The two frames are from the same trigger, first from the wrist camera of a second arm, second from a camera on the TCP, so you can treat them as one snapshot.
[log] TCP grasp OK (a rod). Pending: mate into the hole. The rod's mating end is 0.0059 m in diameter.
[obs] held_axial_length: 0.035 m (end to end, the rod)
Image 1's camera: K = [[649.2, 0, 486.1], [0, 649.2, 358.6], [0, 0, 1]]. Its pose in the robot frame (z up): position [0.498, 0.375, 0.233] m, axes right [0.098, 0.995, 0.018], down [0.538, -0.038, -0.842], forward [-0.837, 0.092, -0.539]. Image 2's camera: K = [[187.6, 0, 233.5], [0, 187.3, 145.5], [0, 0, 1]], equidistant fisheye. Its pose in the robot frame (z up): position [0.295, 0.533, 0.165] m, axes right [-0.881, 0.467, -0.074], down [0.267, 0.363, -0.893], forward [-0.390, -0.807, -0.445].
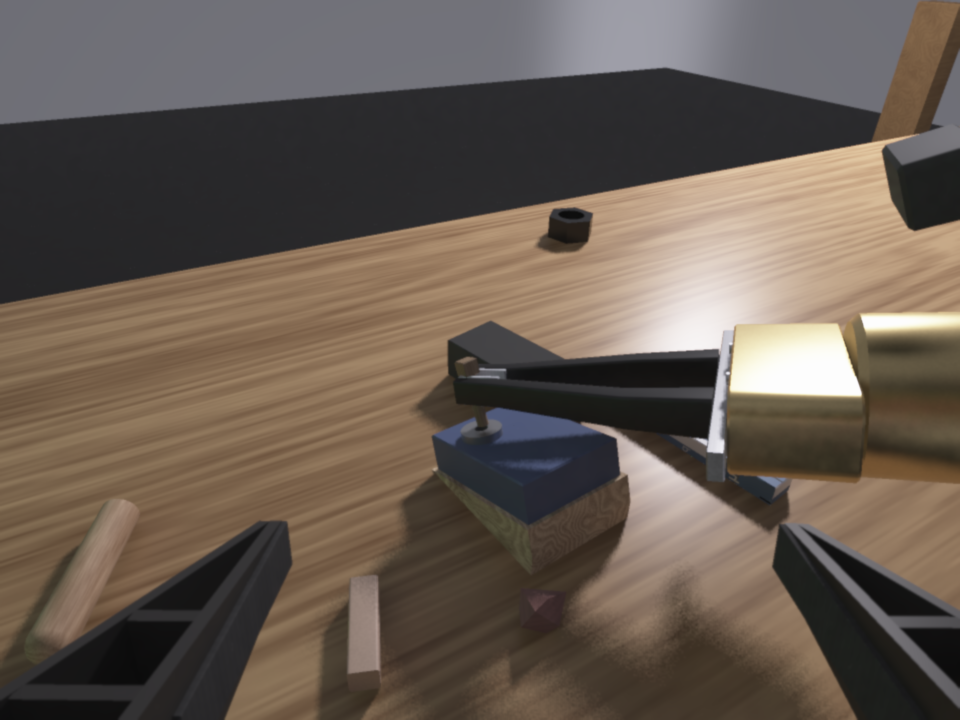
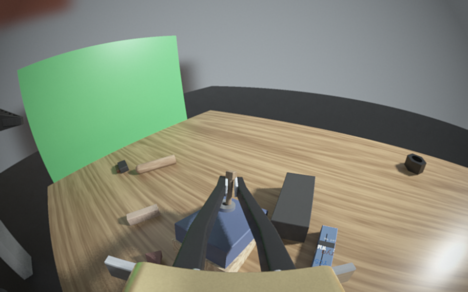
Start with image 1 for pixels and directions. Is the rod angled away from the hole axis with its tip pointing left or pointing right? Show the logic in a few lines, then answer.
Tip at [483, 424]
30 mm back along its center line: [467, 368]
If it were straight, that would be at [473, 368]
The difference has a component of 5.6 px left
At about 2.05 px/mm, that's 5.6 / 2.05 = 2.7 mm
Its back end leans asin(2.7 / 30) = 5° that way, so its tip points right
Answer: right
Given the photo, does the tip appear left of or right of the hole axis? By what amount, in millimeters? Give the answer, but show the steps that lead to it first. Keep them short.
Tip at [483, 424], hole at [481, 428]
Gap along the axis ≈ 0.5 mm
Pushed straight in, it lands at [483, 425]
Its miss has a component of 2.5 px right
Scale that way ≈ 2.0 px/mm
Offset = 2.5 / 2.0 = 1.2 mm
Answer: right, 1.2 mm
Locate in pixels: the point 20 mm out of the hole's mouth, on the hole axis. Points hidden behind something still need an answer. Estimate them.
[474, 391]
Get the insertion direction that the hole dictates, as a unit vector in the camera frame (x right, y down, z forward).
[0.16, 0.94, 0.31]
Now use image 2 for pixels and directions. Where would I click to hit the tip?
[228, 203]
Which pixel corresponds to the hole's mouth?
[225, 203]
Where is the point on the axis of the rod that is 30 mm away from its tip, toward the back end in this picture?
[231, 175]
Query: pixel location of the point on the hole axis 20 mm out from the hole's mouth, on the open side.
[226, 186]
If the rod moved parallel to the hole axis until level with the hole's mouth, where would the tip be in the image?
[228, 204]
